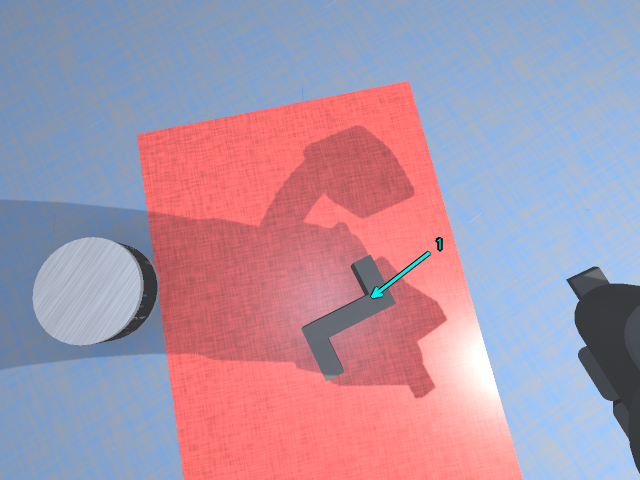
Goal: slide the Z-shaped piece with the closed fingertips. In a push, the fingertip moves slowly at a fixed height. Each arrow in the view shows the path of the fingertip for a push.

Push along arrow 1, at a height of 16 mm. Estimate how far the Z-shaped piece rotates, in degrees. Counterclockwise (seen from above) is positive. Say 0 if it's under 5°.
0

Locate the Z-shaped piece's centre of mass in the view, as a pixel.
[347, 315]
